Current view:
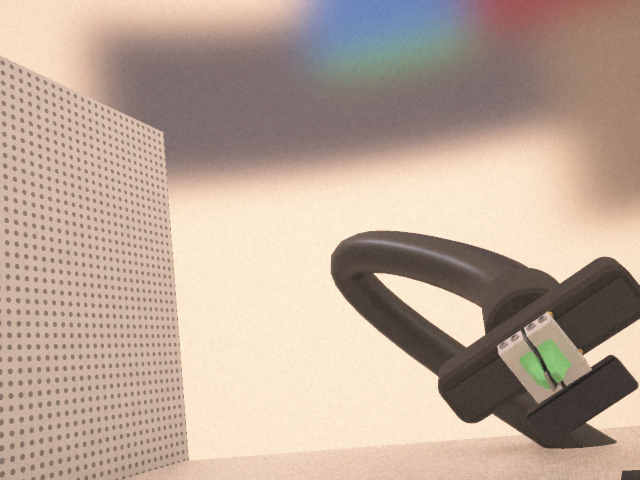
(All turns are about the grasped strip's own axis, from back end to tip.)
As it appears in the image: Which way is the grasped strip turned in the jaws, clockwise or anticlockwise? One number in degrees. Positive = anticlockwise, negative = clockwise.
-10

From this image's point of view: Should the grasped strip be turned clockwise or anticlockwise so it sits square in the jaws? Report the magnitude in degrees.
10° anticlockwise

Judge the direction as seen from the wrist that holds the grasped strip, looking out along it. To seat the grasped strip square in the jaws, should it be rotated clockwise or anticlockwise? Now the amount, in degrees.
10° clockwise

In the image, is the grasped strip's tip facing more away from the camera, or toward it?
toward
